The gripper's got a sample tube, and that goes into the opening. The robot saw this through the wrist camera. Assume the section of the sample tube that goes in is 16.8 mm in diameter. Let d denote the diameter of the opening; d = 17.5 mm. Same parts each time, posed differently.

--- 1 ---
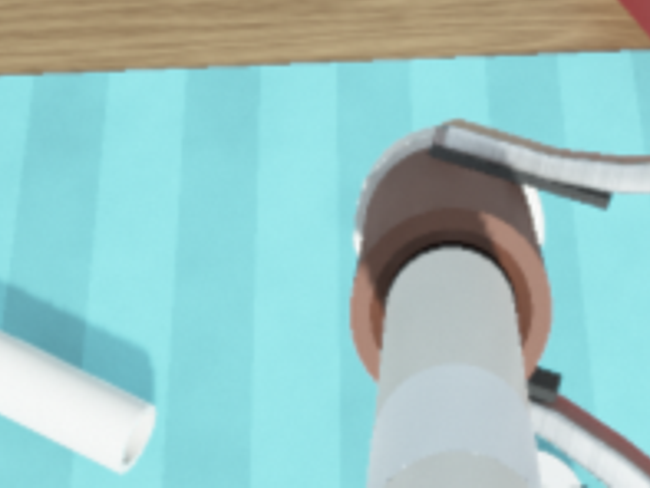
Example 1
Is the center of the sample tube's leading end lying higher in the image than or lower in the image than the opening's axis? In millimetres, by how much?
0.3 mm higher
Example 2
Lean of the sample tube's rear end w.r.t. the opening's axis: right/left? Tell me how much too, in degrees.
0 degrees
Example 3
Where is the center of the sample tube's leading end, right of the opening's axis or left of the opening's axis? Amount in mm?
0.1 mm left
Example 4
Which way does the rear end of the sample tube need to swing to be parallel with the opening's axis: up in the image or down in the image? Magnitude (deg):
0 degrees
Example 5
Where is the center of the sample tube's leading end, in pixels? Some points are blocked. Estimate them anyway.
(450, 312)

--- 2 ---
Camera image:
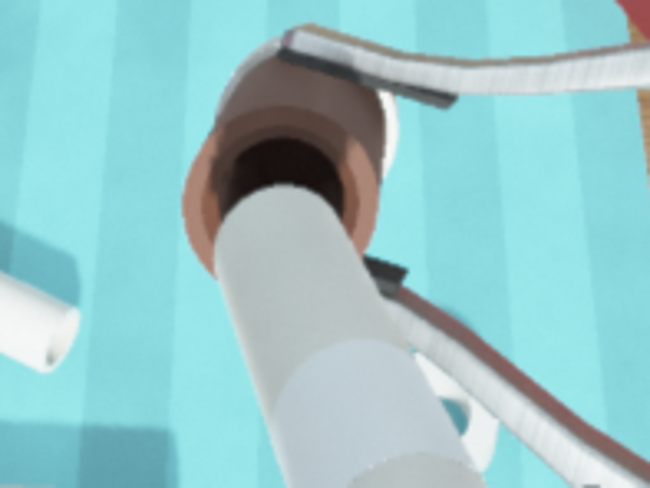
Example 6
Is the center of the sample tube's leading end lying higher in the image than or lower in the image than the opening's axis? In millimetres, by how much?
2.3 mm lower
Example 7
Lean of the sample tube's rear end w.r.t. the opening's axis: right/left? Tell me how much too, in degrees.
13 degrees right
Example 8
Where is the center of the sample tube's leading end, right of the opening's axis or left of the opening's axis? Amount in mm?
0.8 mm right
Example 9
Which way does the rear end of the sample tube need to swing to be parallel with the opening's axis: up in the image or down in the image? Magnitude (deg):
4 degrees up
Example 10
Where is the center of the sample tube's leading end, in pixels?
(278, 248)
